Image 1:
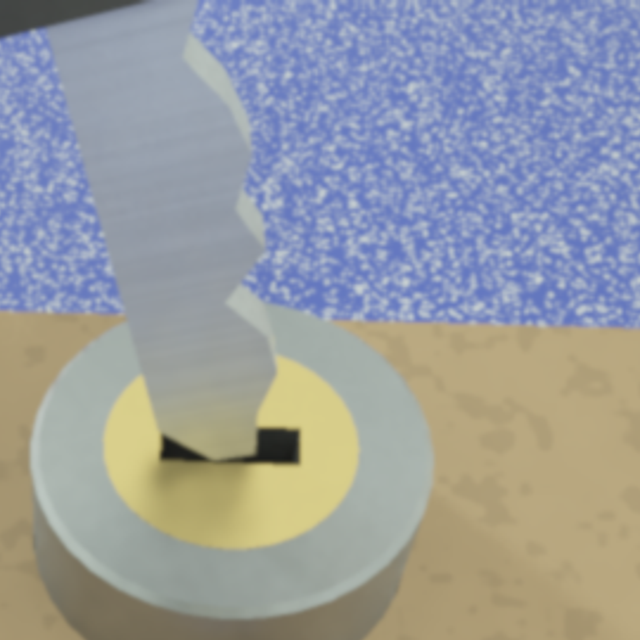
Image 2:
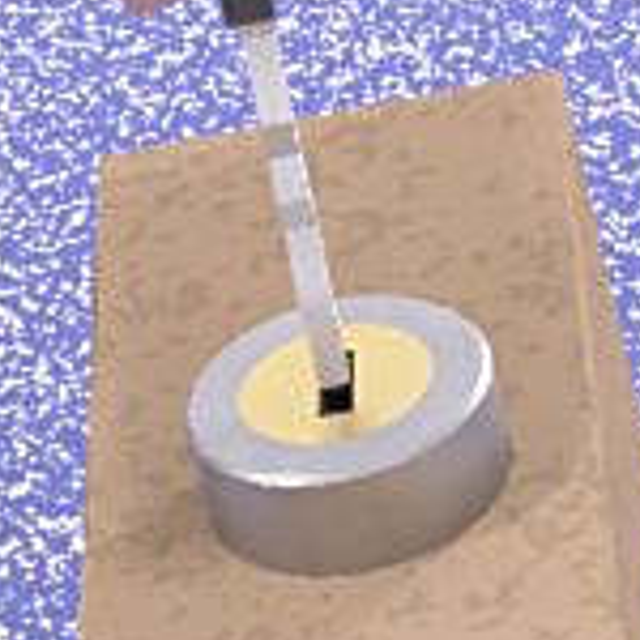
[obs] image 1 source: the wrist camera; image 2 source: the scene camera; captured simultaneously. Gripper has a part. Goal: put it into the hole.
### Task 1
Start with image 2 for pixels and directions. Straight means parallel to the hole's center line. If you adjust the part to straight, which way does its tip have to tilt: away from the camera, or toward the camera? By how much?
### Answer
Away from the camera, 12.6 degrees

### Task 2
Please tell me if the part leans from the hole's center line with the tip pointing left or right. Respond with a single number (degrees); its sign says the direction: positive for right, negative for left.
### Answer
-1.9

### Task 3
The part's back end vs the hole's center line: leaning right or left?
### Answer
right

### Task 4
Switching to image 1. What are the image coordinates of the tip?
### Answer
(233, 440)

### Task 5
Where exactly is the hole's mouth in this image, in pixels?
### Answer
(229, 444)

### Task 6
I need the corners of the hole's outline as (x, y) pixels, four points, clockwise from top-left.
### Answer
(160, 423), (300, 428), (300, 466), (158, 461)

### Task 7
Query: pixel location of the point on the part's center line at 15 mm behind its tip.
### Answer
(185, 219)

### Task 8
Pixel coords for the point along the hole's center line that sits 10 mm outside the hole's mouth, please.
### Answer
(250, 306)

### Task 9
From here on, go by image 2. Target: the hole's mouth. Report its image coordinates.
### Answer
(335, 383)

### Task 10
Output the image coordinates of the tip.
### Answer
(334, 380)

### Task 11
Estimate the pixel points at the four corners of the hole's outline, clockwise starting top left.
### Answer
(316, 356), (353, 349), (355, 411), (318, 418)

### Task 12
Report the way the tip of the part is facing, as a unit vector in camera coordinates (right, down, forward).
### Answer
[0.21, 0.95, 0.21]

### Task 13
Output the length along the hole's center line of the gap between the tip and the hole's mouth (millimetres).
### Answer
0.4

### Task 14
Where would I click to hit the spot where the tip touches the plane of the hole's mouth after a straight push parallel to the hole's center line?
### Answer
(335, 385)

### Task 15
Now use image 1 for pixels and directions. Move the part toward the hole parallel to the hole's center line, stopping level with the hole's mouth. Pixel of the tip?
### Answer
(232, 445)

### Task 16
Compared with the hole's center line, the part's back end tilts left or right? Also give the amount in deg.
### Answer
12.7° left

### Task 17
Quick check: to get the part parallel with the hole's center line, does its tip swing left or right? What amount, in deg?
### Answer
12.7° left
